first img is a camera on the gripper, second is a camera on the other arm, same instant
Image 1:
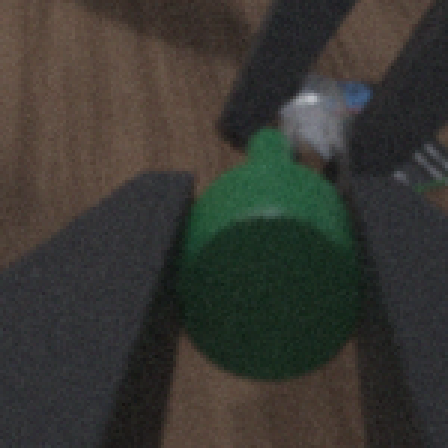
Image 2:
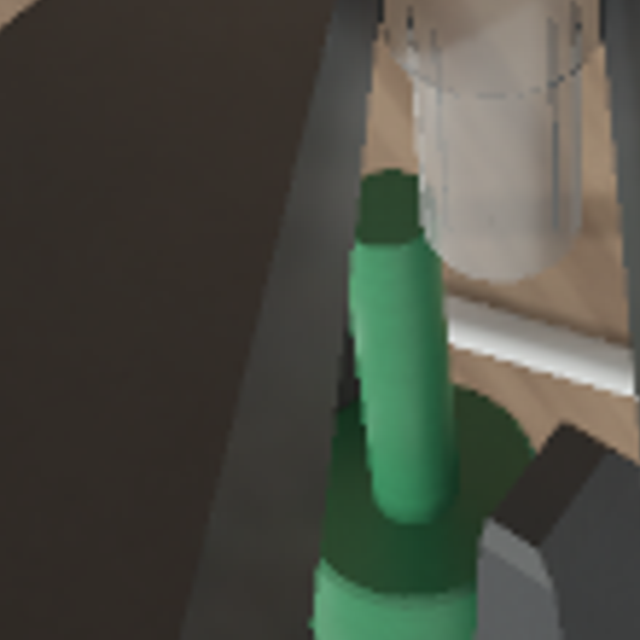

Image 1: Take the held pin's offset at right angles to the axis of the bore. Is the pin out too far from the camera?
No

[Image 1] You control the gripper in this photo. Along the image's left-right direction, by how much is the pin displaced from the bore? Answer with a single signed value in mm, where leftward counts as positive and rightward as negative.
+5.9 mm
